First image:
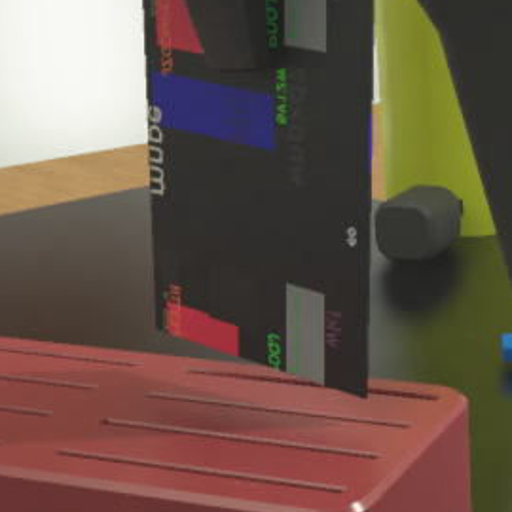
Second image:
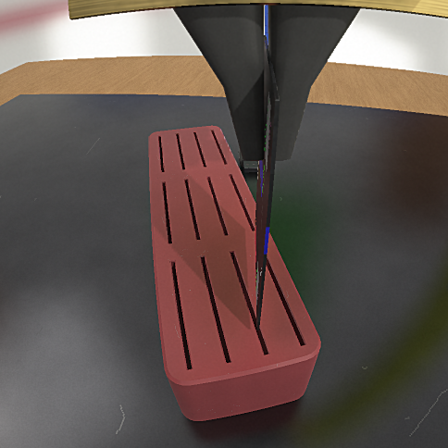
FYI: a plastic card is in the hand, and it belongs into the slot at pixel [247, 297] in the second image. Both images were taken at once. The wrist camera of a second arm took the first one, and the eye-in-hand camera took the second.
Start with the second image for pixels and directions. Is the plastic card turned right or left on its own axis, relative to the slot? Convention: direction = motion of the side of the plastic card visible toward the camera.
left
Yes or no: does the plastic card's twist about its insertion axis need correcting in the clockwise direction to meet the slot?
No
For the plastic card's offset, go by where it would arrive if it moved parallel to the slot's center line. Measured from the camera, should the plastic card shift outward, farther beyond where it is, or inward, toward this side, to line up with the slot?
Inward
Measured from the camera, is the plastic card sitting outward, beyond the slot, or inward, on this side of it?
Outward
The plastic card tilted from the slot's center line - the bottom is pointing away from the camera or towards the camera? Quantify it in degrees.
4° away
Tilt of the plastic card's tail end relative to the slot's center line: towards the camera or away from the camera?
towards
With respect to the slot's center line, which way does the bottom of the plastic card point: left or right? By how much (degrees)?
1° left
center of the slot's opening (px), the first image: (274, 409)
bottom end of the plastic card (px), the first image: (256, 362)
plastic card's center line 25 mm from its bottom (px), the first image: (255, 237)
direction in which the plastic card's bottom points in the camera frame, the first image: [-0.07, 0.94, 0.33]
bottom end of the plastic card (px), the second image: (256, 272)
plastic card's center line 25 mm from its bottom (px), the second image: (259, 229)
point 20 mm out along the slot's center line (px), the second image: (247, 263)
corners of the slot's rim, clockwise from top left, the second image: (230, 253), (234, 252), (268, 351), (263, 352)
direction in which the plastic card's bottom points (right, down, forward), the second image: [-0.02, 0.83, 0.55]
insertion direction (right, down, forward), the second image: [0.00, 0.87, 0.49]
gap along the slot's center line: 6.8 mm
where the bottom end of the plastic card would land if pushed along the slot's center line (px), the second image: (256, 283)
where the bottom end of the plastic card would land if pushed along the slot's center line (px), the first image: (259, 395)
